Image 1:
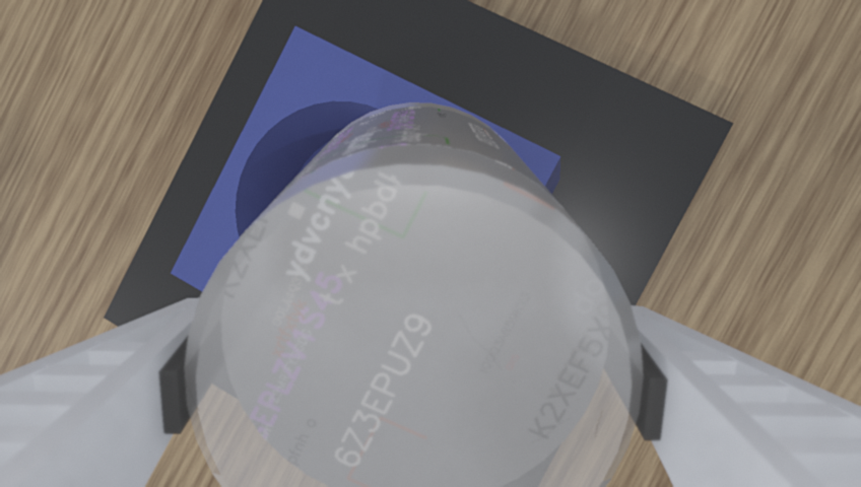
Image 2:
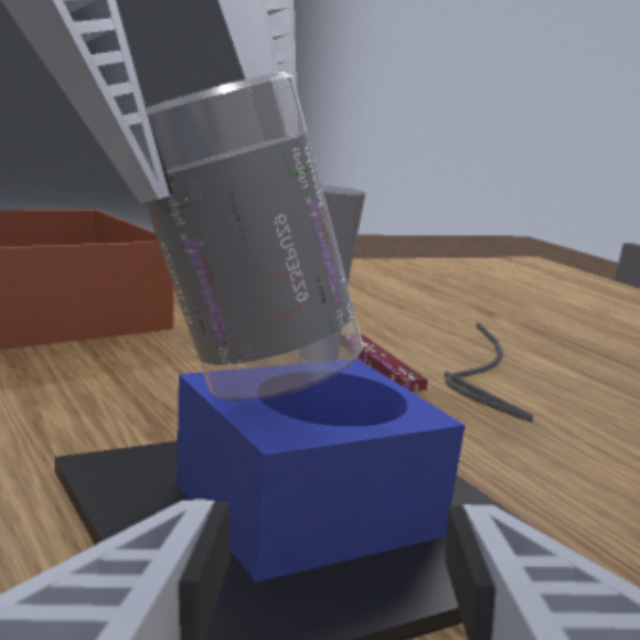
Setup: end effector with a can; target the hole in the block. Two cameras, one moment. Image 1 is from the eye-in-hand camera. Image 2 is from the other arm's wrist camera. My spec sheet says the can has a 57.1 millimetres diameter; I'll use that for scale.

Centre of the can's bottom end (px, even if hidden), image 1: [418, 218]
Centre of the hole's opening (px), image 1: [335, 206]
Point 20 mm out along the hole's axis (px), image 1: [310, 199]
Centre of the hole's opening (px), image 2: [333, 396]
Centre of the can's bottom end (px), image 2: [287, 369]
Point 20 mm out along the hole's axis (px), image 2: [338, 348]
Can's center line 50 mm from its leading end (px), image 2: [245, 232]
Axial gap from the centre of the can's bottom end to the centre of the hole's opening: 16 mm
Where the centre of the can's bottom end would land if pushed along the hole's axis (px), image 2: [284, 411]
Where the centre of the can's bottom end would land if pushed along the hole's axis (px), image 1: [429, 222]

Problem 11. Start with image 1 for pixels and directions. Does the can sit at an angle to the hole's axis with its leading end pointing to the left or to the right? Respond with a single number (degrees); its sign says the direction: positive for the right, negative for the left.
-10

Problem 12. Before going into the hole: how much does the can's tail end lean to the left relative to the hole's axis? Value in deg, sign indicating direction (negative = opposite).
-10

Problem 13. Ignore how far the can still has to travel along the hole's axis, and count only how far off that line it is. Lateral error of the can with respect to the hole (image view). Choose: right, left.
Right

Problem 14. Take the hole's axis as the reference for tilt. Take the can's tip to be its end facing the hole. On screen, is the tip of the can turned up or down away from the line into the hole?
up

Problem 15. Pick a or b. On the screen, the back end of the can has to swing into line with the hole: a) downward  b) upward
b

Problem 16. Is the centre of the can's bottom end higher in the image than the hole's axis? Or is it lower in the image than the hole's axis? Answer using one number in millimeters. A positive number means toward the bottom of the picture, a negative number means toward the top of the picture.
5

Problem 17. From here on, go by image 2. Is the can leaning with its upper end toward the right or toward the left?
Its upper end is leaning toward the left.

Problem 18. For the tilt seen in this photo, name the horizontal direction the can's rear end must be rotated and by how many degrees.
Right, 20°
